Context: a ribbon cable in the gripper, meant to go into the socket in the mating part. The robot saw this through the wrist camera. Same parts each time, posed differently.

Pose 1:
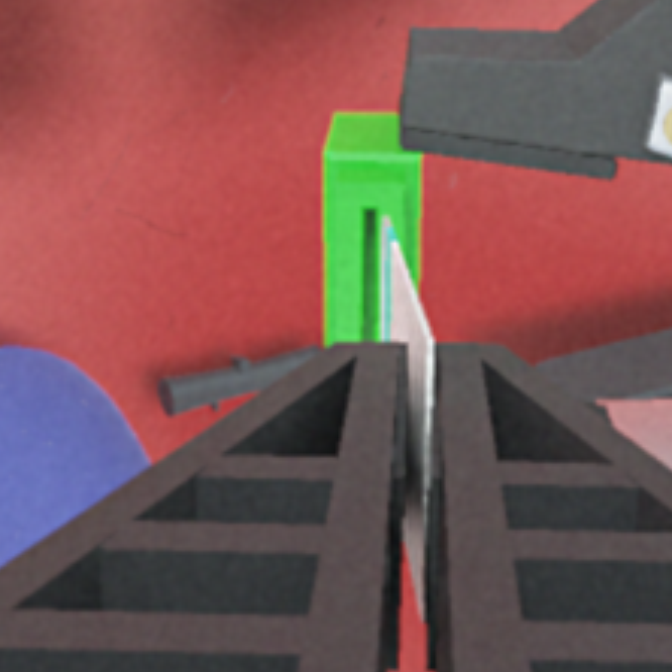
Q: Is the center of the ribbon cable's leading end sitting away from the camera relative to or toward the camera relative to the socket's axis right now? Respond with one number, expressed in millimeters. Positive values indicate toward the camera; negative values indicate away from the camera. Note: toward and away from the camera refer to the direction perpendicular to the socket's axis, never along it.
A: 3.3
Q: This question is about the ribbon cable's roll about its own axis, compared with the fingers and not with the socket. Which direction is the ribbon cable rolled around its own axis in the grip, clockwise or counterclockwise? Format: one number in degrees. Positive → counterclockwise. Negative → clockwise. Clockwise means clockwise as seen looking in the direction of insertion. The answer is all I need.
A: 0
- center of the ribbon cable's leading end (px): x=384, y=323
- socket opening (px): x=369, y=308

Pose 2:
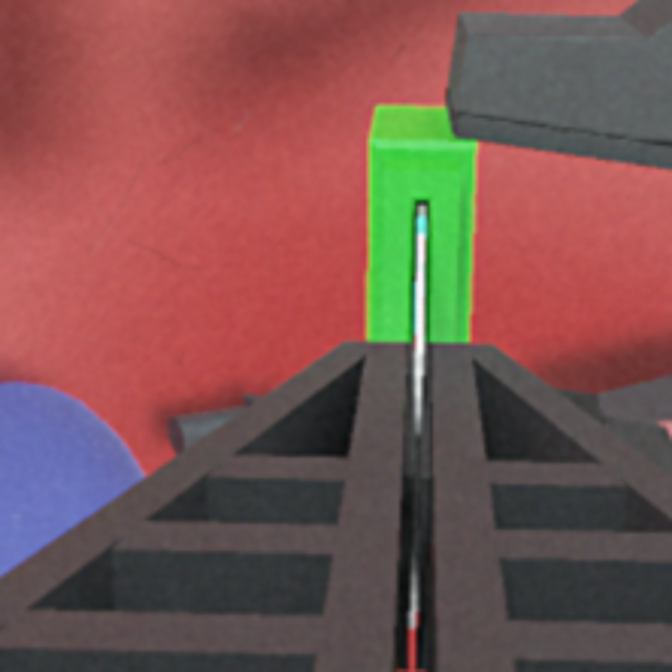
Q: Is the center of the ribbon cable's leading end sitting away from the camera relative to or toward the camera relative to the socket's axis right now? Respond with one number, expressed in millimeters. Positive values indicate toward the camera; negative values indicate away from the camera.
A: 0.0
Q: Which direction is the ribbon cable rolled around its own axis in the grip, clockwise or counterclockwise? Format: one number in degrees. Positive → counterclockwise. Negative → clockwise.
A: 0
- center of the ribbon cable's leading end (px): x=419, y=311
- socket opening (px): x=419, y=311

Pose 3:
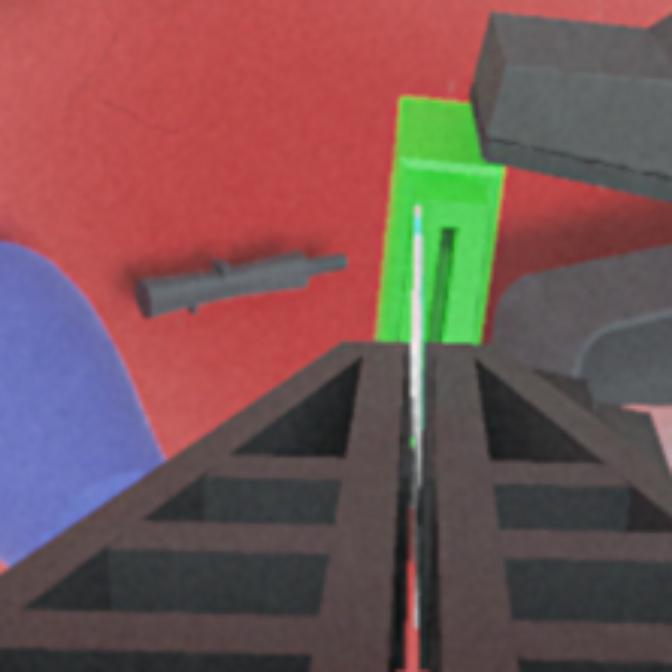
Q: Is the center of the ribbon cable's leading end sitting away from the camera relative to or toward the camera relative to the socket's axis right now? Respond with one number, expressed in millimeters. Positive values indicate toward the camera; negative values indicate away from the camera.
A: 3.3
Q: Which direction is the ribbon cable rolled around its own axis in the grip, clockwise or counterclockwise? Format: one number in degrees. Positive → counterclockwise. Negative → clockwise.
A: 2
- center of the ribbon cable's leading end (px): x=419, y=311
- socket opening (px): x=436, y=329

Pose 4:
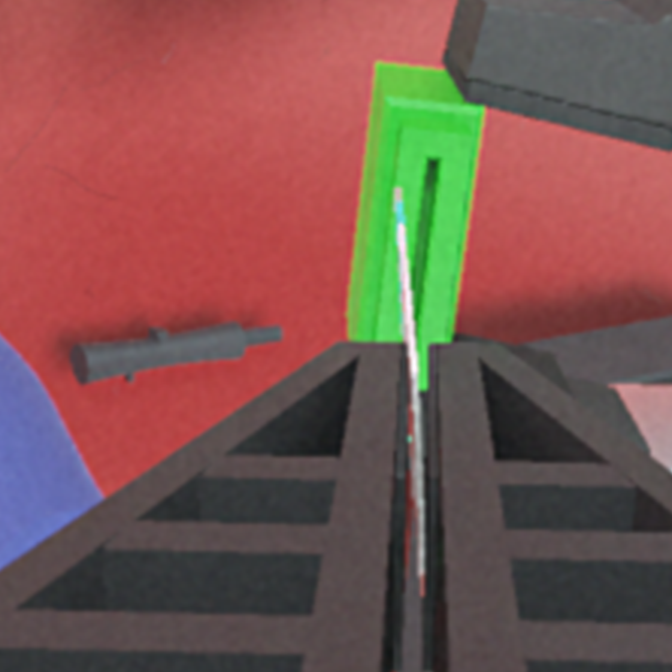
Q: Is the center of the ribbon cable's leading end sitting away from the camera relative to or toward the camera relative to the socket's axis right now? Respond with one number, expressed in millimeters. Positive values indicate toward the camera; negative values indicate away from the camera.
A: 0.5
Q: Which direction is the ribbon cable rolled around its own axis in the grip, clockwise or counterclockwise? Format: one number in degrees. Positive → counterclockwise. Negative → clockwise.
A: 4
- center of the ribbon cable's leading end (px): x=402, y=292
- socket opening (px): x=420, y=263

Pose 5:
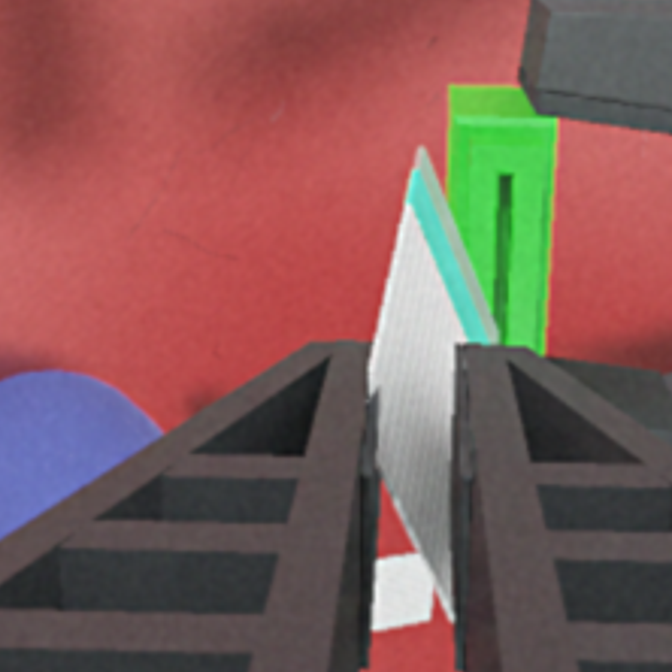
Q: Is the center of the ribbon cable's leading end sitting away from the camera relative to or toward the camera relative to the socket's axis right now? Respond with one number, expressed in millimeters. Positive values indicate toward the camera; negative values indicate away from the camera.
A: 5.4
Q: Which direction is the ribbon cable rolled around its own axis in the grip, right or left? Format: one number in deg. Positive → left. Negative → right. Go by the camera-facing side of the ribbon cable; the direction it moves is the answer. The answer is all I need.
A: 22
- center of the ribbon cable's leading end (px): x=459, y=243
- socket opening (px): x=501, y=284

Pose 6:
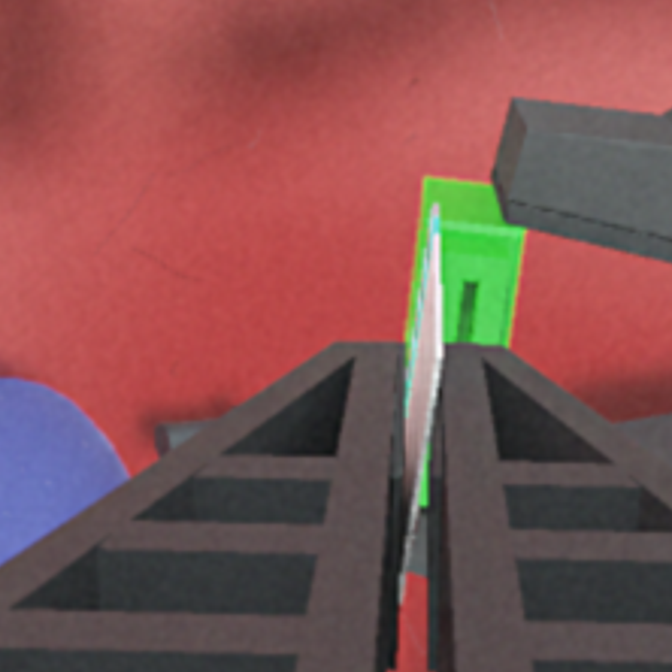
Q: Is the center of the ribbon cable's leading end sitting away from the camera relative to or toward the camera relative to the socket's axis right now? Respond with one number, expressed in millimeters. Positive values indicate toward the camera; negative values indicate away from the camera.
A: 8.7
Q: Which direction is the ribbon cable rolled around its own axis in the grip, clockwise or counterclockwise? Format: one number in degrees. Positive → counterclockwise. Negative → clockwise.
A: -7
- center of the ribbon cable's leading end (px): x=419, y=309
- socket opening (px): x=457, y=385

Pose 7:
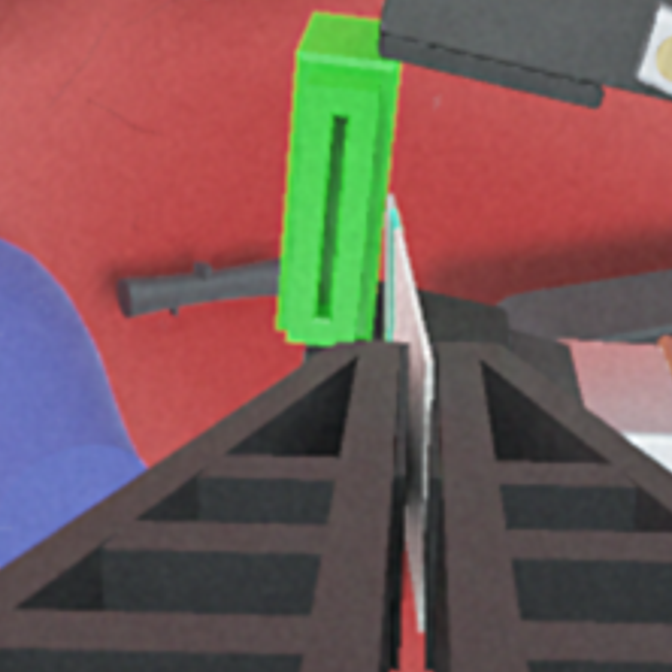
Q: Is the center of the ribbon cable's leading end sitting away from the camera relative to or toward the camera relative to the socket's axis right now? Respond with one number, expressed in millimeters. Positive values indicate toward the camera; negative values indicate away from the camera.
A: -3.1
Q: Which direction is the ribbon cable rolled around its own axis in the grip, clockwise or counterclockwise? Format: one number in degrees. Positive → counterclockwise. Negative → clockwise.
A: 0
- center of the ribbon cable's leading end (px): x=388, y=301
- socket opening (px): x=331, y=221

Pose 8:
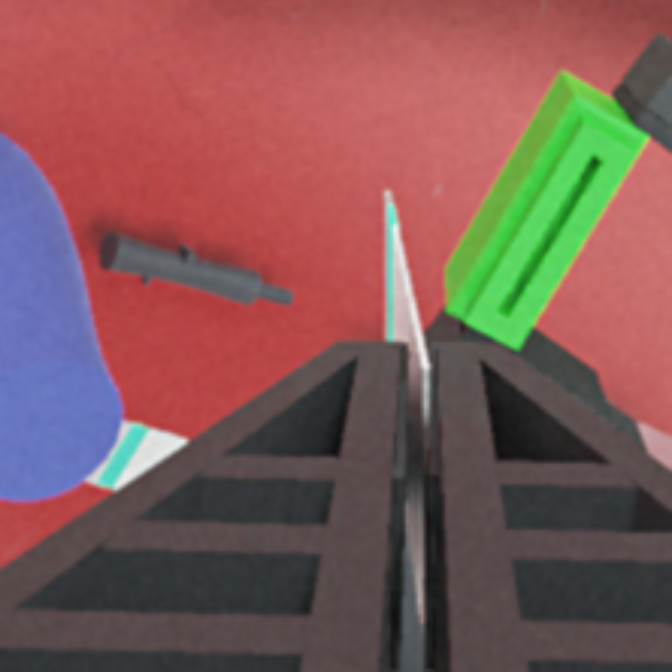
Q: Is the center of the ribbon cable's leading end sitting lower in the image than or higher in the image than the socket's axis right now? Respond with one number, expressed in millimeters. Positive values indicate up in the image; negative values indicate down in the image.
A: 2.7
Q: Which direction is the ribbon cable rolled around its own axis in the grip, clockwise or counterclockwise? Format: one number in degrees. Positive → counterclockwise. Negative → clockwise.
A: 1
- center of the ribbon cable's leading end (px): x=387, y=295
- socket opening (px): x=549, y=239
